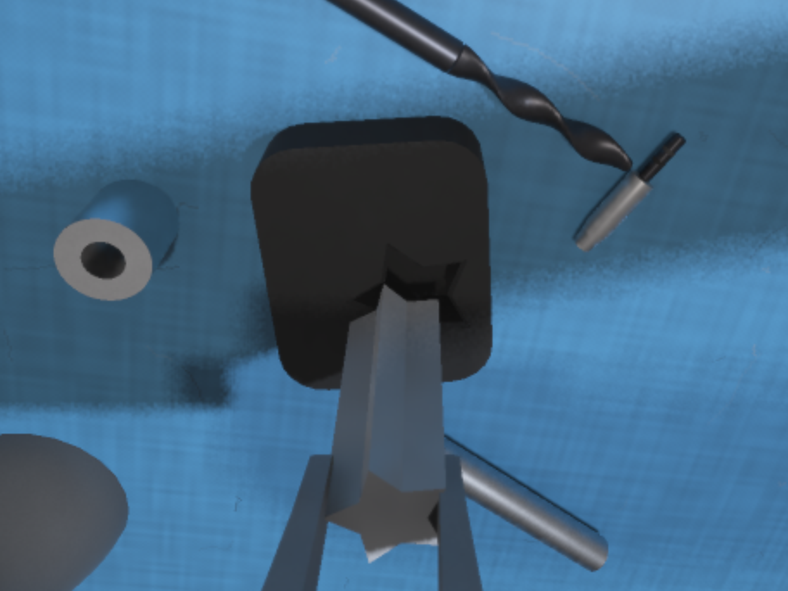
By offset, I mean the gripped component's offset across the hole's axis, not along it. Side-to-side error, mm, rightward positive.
-3.5 mm
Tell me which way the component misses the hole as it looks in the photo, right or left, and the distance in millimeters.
Left, 3.5 millimeters
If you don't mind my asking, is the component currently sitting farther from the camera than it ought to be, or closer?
farther
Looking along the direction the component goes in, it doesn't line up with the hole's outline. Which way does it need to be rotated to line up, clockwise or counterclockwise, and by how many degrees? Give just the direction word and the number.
counterclockwise 5.0
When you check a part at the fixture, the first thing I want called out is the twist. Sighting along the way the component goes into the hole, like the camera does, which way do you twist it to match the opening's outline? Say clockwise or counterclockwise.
counterclockwise
